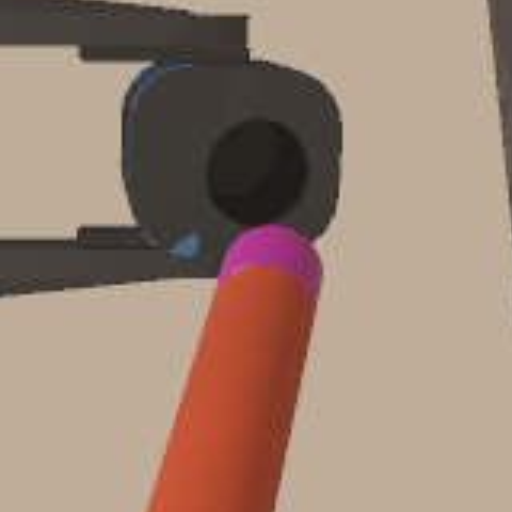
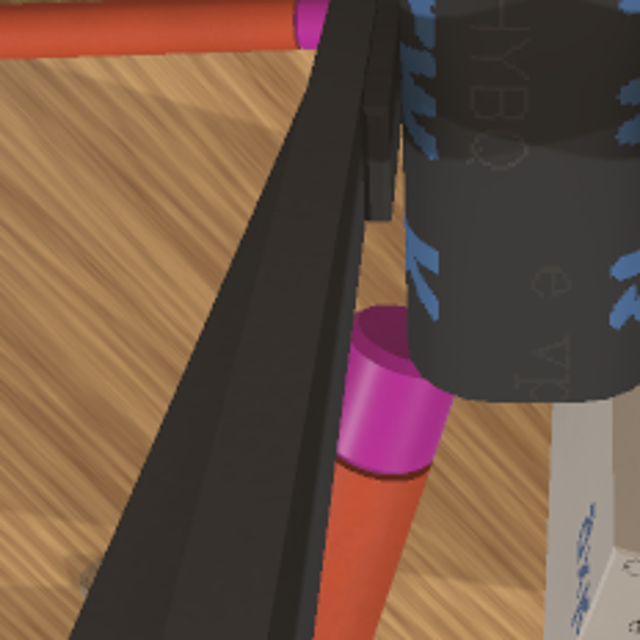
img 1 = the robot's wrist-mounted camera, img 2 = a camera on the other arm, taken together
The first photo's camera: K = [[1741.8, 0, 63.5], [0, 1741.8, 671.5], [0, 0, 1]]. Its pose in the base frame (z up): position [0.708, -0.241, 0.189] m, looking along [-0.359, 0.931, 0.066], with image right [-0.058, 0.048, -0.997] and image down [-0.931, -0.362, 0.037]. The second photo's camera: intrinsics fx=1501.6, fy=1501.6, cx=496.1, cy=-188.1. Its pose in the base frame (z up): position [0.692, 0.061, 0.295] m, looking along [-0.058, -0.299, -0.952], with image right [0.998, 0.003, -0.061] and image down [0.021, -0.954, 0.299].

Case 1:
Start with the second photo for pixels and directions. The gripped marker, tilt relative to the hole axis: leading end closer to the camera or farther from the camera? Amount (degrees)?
Farther, 12°
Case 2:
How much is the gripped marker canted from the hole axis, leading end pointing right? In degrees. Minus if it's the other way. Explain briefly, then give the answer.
Leading end at [408, 333]
20 mm back along its center line: [346, 520]
If it were straight, that would be at [412, 499]
The difference has a component of 63.8 px left
At about 10.3 px/mm, that's 63.8 / 10.3 = 6.2 mm
Its rear end leans asin(6.2 / 20) = 18° that way, so its leading end points right
So: +18
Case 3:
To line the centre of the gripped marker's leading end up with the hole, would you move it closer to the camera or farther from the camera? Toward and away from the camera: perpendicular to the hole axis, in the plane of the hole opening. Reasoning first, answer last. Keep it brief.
Leading end at [408, 333], hole at [520, 284]
Gap along the axis ≈ 6.8 mm
Pushed straight in, it lands at [407, 272]
Its miss has a component of 13.4 px farther from the camera
Scale that way ≈ 6.87 px/mm
Offset = 13.4 / 6.87 = 2.0 mm
So: Closer
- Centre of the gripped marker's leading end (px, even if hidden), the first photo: [273, 269]
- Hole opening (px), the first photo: [257, 173]
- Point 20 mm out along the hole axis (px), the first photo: [275, 190]
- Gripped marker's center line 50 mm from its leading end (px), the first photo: [215, 495]
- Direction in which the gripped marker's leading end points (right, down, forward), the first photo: [0.21, -0.62, 0.76]
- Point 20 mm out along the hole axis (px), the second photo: [519, 457]
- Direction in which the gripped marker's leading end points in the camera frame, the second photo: [0.30, -0.94, -0.13]
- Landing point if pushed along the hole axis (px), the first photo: [267, 261]
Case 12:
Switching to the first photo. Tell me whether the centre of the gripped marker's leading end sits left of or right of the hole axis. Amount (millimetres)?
Right, 1.6 mm
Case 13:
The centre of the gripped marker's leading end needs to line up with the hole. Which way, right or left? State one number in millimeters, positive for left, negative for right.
+1.6
